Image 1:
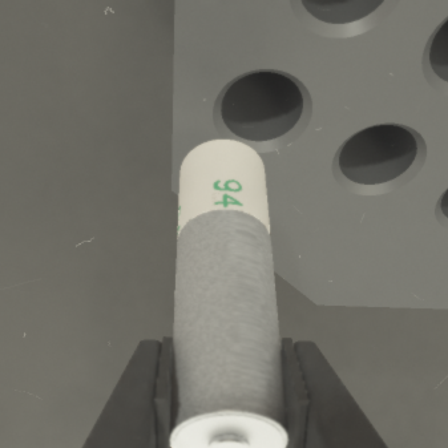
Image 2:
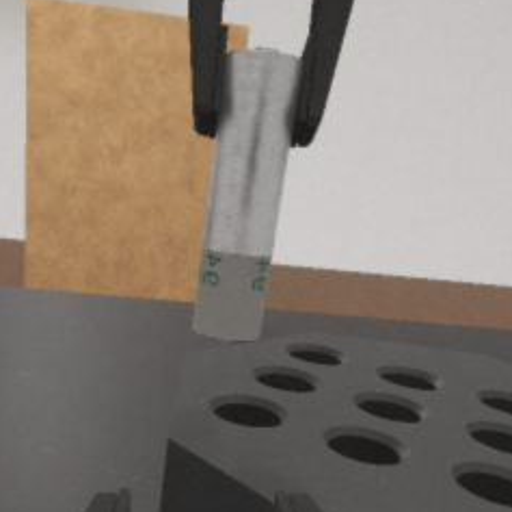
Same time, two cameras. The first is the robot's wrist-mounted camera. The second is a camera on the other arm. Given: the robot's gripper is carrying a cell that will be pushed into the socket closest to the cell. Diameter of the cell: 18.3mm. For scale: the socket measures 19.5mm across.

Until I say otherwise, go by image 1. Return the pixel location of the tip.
(222, 174)
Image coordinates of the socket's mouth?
(262, 113)
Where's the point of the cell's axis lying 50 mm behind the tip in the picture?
(226, 362)
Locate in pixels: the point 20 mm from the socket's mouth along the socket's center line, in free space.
(267, 171)
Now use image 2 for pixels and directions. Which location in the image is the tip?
(225, 333)
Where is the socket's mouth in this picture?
(248, 410)
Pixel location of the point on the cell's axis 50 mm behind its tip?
(254, 128)
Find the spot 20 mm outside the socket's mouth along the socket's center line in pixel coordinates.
(260, 342)
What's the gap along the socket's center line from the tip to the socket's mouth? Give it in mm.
21 mm
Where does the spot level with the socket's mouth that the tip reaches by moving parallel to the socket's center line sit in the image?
(214, 405)
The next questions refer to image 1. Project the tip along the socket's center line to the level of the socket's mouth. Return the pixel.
(220, 112)
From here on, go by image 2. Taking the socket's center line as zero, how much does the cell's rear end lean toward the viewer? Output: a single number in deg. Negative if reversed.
-4
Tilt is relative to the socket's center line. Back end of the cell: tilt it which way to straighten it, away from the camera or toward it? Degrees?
Toward the camera, 4°
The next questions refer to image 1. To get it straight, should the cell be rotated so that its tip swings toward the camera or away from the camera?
Toward the camera
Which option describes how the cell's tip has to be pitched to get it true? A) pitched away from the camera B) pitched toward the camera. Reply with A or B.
B
